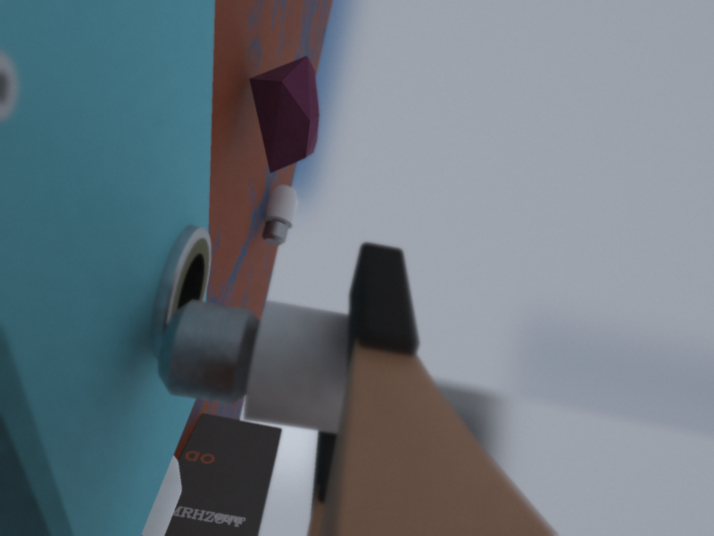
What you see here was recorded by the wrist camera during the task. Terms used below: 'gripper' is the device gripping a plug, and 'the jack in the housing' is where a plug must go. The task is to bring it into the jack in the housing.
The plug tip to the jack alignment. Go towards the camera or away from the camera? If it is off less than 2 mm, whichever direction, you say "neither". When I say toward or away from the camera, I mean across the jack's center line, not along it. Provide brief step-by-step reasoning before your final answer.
Leading end at (169, 344), jack at (191, 294)
Gap along the axis ≈ 1.9 mm
Pushed straight in, it lands at (157, 341)
Its miss has a component of 20.4 px towards the camera
Scale that way ≈ 1.5 px/mm
Offset = 20.4 / 1.5 = 13.6 mm
=> Away
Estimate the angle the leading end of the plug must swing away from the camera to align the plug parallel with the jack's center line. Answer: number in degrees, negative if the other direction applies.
1
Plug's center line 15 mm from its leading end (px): (262, 359)
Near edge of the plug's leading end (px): (160, 344)
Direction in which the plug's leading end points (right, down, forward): [-0.98, -0.18, -0.10]
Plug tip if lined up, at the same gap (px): (201, 296)
